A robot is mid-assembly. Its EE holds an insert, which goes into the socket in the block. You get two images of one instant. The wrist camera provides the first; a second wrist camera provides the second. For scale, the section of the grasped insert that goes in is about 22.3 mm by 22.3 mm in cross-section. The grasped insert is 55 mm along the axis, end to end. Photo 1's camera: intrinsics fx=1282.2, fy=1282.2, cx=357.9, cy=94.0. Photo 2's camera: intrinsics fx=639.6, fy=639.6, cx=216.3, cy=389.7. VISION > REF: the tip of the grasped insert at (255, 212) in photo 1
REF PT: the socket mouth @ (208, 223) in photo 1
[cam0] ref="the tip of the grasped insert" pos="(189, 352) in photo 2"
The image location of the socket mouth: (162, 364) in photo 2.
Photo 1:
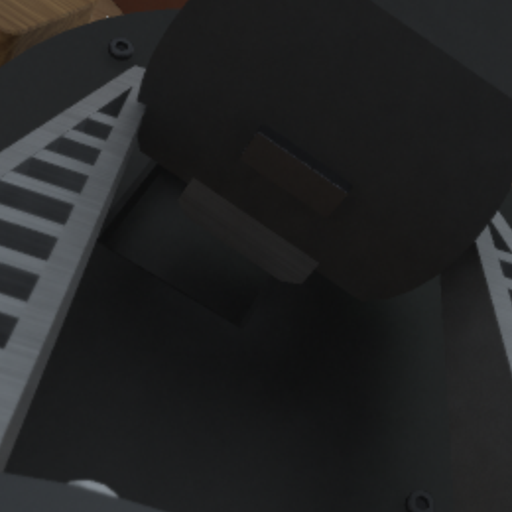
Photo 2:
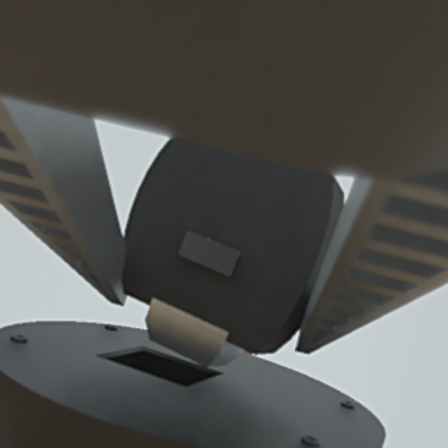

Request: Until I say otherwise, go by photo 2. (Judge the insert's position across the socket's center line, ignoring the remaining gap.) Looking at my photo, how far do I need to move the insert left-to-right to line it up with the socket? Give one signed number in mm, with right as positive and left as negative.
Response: -6 mm
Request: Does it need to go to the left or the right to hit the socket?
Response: left
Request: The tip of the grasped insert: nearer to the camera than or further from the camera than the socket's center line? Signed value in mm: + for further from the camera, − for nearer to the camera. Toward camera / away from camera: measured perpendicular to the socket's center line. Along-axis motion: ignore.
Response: 0
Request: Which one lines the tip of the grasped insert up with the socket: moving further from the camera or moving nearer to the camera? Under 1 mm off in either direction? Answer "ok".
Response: ok
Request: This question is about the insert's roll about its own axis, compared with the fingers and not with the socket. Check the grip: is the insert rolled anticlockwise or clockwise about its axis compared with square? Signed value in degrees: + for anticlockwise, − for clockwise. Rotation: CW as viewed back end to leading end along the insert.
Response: -13.0
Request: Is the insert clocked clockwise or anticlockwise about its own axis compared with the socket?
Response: Anticlockwise
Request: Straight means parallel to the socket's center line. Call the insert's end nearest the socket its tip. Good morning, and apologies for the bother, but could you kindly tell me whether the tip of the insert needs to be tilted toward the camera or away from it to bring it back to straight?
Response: Away
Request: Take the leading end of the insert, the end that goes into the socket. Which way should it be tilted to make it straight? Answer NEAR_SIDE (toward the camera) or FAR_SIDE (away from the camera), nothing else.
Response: FAR_SIDE
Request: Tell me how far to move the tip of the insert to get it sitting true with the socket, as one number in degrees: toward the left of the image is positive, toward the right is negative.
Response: -8.9°
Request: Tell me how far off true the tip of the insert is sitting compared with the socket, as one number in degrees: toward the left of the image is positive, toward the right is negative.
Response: 8.9°
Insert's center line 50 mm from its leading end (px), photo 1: (411, 6)
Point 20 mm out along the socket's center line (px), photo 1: (240, 149)
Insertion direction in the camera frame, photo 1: [-0.32, 0.62, 0.72]
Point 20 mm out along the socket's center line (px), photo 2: (178, 293)
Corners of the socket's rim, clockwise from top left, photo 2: (98, 356), (143, 347), (220, 372), (184, 385)
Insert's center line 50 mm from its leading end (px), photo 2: (261, 176)
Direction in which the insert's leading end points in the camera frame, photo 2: [-0.38, 0.90, 0.20]
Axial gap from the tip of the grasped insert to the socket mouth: 5 mm
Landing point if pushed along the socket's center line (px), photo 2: (185, 369)
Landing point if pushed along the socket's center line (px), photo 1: (248, 229)
